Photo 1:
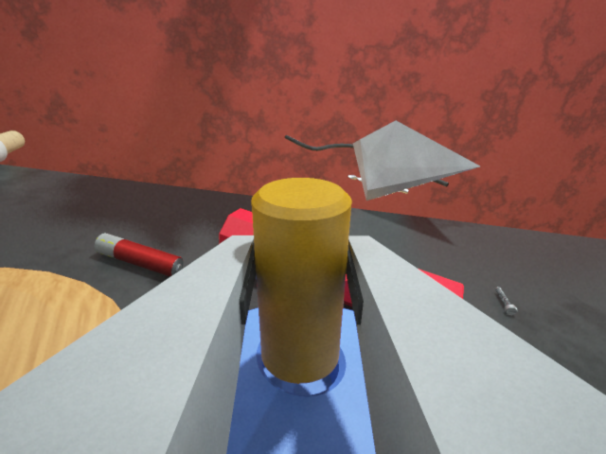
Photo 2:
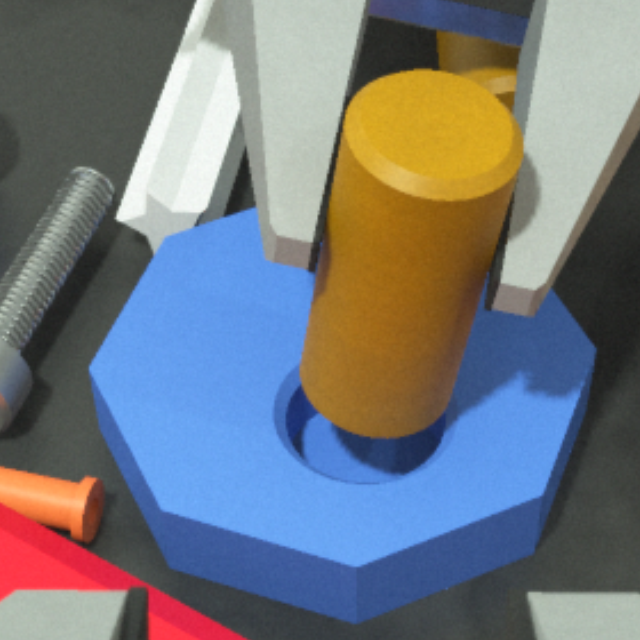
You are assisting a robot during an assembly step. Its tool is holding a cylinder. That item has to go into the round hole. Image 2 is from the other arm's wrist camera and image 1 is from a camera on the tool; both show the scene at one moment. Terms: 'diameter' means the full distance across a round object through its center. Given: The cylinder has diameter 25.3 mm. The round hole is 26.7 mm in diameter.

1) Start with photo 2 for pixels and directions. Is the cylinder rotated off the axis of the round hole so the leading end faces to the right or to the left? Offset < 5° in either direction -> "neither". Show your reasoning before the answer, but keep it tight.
Leading end at x=374, y=384
50 mm back along its center line: x=428, y=161
If it were straight, that would be at x=378, y=151
The difference has a component of 49.3 px to the right
At about 7.1 px/mm, that's 49.3 / 7.1 = 6.9 mm
Its rear end leans asin(6.9 / 50) = 8° that way, so its leading end points to the left
Final answer: Left
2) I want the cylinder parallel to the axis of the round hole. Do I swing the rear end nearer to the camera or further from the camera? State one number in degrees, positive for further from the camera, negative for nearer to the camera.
1
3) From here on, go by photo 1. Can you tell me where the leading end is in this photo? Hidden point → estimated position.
x=300, y=355
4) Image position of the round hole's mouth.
x=301, y=356
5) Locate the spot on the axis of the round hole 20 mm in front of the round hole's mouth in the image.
x=311, y=311
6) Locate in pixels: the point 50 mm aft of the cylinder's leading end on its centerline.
x=301, y=216
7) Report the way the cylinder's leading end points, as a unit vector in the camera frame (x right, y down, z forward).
[-0.01, 0.89, 0.46]
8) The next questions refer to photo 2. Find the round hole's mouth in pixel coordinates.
x=365, y=411
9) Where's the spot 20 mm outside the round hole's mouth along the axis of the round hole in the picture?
x=366, y=328
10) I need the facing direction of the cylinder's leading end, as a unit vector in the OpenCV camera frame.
[-0.14, 0.54, 0.83]
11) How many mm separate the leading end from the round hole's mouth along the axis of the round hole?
3.7 mm
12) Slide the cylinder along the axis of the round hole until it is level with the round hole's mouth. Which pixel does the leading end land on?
x=374, y=398
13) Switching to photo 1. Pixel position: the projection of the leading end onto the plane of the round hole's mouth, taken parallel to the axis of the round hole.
x=298, y=362
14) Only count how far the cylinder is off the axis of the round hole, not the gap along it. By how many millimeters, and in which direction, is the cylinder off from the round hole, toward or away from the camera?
3.0 mm toward the camera
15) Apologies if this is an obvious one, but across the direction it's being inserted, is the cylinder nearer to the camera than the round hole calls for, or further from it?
nearer
